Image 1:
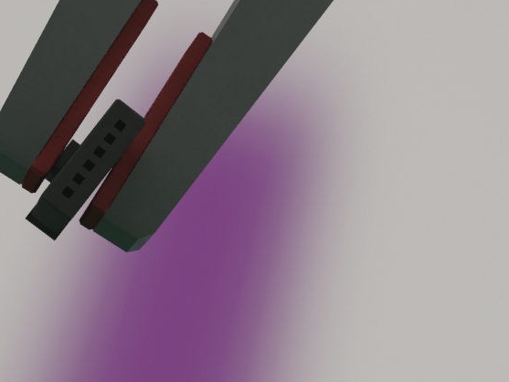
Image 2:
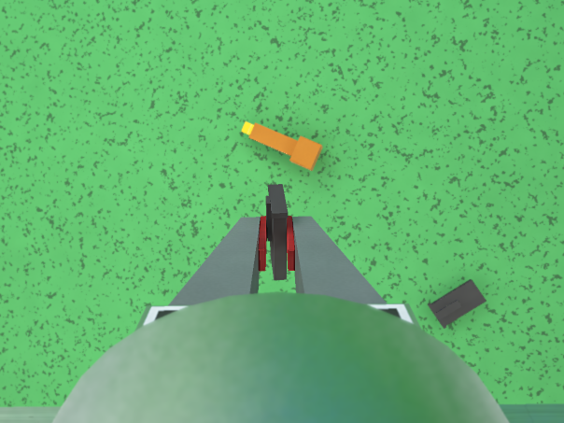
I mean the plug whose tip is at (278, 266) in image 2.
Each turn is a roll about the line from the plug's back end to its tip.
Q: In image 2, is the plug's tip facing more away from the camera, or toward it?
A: Away

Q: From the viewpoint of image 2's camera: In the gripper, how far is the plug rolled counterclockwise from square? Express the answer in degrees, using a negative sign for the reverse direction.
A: 5
